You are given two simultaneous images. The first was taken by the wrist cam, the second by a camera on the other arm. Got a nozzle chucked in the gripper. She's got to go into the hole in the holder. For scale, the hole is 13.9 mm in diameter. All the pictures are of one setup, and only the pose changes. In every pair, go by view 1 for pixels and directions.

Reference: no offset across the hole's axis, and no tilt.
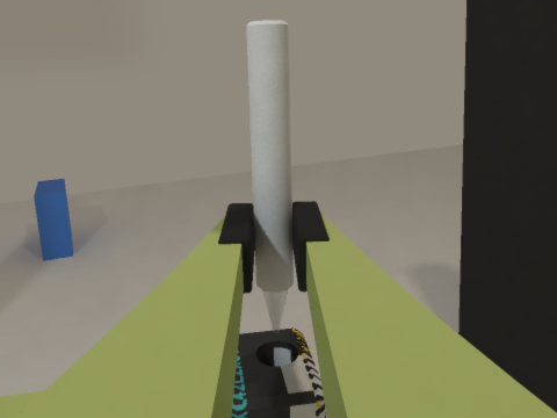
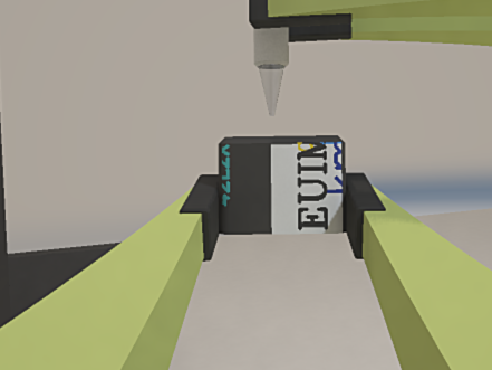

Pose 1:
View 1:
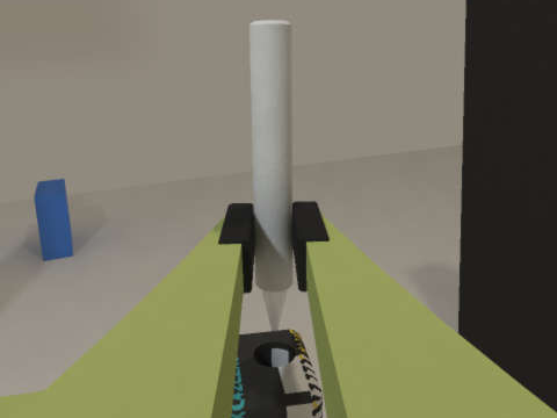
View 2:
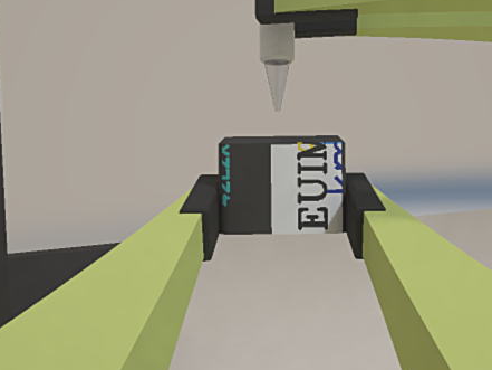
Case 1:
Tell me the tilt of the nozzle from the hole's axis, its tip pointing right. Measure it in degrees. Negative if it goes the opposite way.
-0.8

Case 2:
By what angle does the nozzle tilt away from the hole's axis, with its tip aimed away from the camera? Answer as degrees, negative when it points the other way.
0.1

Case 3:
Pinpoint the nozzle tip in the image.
(274, 331)

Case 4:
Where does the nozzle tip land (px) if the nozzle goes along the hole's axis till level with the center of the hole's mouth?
(275, 357)

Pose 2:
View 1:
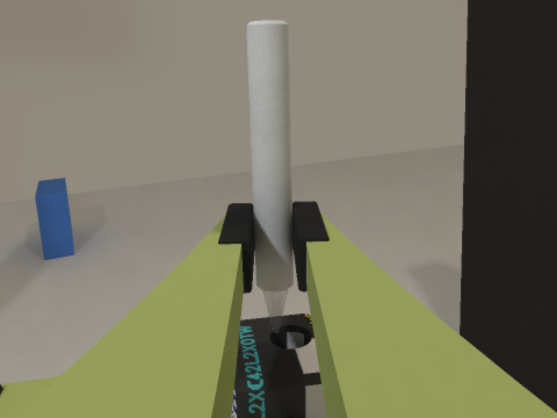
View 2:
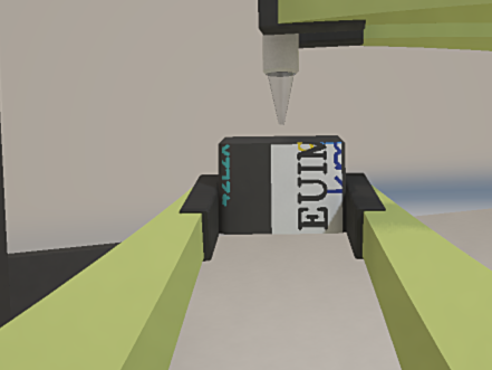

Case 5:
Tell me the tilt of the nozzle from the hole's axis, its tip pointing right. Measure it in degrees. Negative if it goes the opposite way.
0.0

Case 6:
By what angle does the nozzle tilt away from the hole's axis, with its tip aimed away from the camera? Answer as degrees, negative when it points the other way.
0.0

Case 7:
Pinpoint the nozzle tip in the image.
(276, 331)

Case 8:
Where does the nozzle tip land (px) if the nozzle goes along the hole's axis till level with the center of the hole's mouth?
(276, 343)

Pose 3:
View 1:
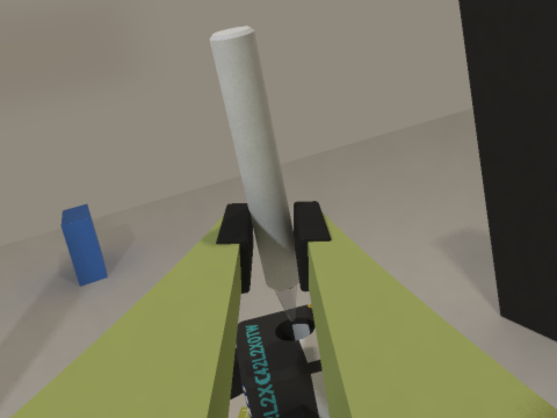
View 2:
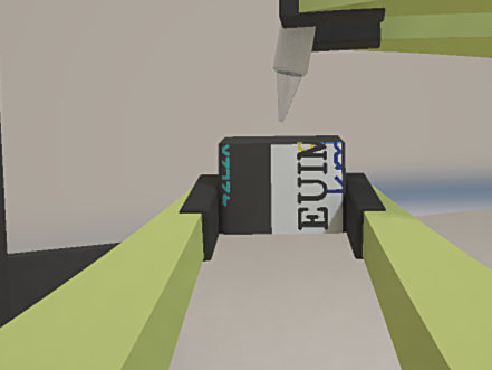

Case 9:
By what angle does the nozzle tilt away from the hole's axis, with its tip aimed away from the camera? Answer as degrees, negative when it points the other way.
10.8

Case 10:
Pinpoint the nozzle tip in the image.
(292, 319)

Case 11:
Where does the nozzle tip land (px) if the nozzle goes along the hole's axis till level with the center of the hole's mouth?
(295, 333)

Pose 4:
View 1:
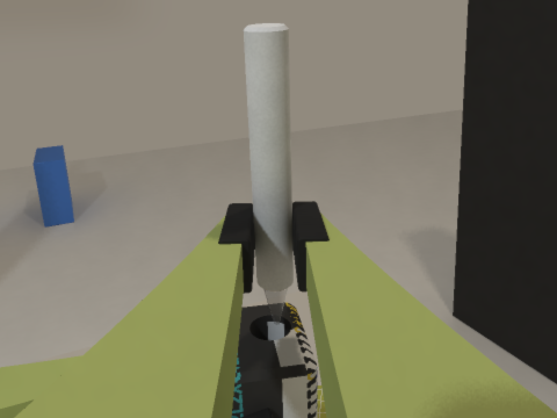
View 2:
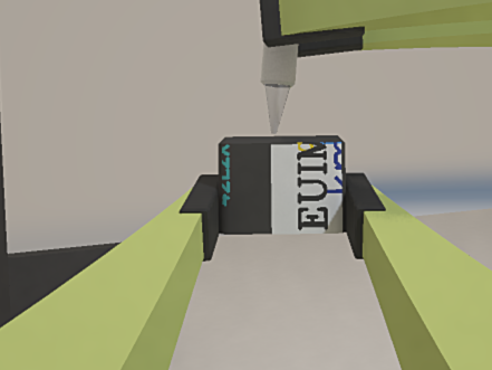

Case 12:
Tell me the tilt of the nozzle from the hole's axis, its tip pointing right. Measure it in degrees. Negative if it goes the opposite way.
0.3

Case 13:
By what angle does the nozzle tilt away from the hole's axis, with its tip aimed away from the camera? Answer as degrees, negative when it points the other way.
5.4

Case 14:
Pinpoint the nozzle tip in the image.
(276, 323)

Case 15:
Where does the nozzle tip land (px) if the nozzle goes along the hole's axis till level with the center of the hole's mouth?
(276, 327)
